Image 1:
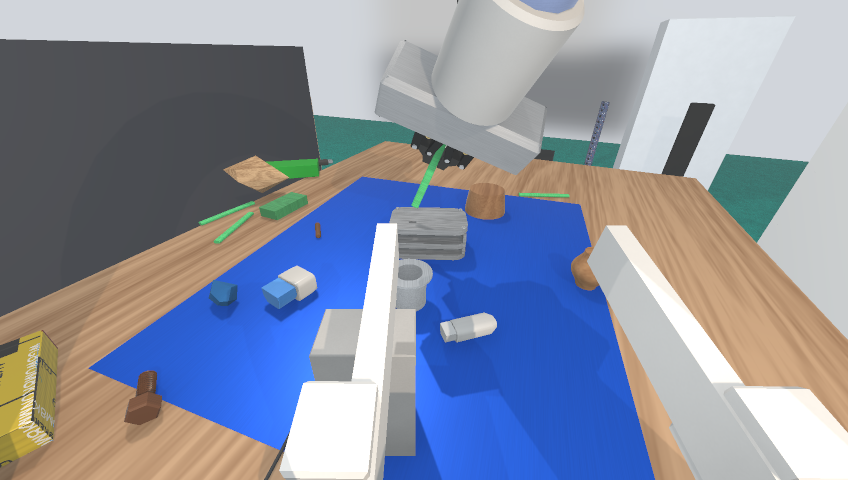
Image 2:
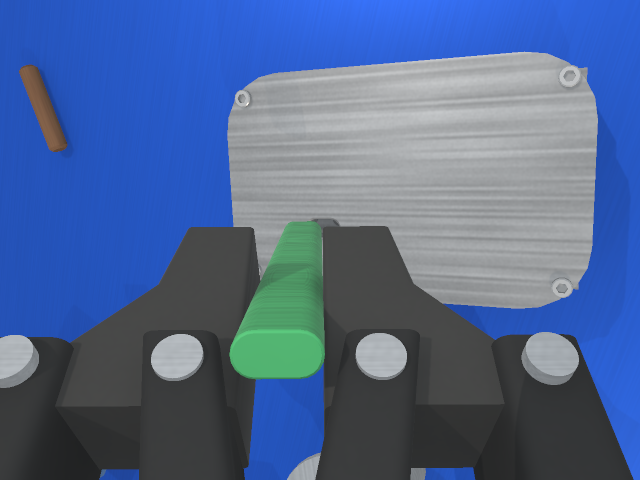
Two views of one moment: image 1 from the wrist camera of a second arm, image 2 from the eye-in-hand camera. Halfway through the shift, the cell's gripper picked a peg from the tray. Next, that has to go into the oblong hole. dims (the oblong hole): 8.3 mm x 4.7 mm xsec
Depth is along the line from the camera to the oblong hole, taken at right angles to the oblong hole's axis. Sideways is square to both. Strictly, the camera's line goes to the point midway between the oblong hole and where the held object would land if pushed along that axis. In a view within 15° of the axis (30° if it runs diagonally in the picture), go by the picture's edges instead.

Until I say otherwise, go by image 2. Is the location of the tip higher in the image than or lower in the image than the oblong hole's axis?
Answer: higher

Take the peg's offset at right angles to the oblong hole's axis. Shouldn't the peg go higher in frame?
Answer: No

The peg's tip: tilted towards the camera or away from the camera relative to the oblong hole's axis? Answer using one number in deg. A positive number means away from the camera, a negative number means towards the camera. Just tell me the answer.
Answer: +21

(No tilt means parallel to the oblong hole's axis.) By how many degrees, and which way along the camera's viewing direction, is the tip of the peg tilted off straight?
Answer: 21° away from the camera

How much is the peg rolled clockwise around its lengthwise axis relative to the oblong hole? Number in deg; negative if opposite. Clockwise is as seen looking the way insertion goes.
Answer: +2

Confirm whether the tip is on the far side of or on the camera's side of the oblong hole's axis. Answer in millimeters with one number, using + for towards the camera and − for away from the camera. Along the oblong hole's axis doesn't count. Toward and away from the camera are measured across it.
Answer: +2.9
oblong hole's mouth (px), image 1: [412, 221]
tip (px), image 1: [414, 206]
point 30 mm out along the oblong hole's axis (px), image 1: [412, 196]
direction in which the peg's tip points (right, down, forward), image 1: [-0.38, 0.81, 0.45]
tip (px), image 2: [302, 231]
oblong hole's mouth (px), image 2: [323, 228]
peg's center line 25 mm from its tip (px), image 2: [298, 250]
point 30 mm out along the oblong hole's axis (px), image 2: [267, 253]
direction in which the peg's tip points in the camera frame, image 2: [0.00, -0.15, 0.99]
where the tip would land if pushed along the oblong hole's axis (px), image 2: [330, 219]
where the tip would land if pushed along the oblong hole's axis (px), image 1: [414, 220]
